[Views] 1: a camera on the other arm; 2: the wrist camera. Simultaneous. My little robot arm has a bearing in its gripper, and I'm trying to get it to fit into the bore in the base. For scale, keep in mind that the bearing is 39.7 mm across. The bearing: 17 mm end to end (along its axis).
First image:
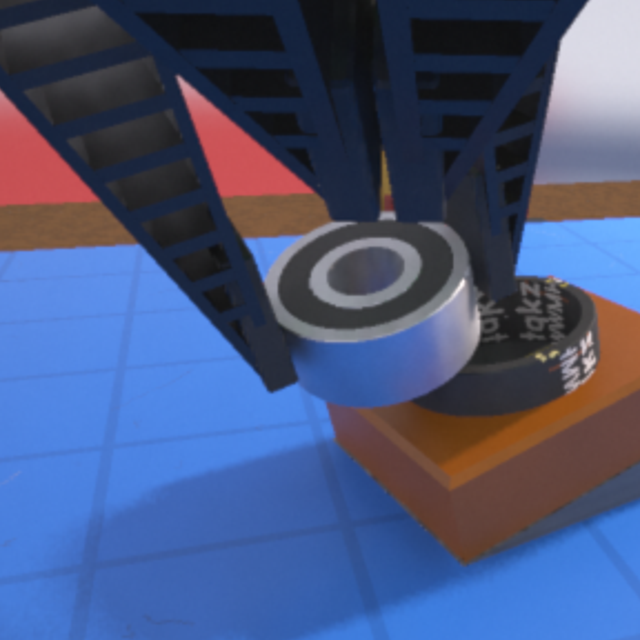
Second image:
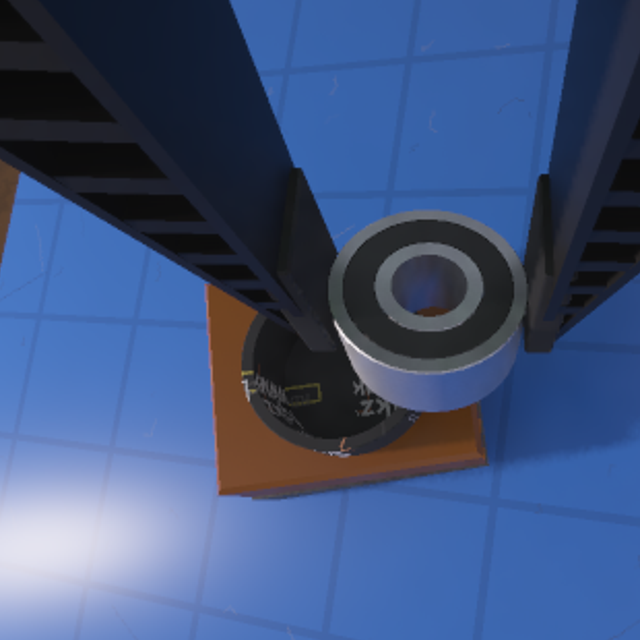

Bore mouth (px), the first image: x=491, y=319
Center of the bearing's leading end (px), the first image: x=383, y=336
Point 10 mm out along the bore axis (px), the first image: x=484, y=277
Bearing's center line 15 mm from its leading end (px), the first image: x=367, y=277
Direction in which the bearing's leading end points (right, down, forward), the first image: [0.11, 0.70, 0.71]
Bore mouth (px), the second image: x=334, y=357
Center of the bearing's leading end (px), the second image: x=433, y=333
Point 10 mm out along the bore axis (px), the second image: x=318, y=343
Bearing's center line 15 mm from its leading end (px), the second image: x=430, y=290
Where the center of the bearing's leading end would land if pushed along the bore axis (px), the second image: x=437, y=343
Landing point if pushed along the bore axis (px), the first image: x=390, y=363
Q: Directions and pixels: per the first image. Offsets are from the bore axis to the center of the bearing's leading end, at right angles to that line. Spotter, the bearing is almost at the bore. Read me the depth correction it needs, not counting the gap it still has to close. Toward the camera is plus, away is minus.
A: -11.2 mm
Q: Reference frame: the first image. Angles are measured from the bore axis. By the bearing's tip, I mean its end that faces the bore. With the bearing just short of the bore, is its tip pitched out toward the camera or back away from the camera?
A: Back away from the camera
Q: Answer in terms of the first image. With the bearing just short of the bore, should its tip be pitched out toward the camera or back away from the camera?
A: Out toward the camera
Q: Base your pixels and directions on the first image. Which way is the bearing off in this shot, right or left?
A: It's off to the left.
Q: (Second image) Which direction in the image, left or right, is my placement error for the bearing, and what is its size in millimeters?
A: Right, 25.3 mm
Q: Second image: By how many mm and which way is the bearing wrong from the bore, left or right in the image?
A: 25.3 mm right
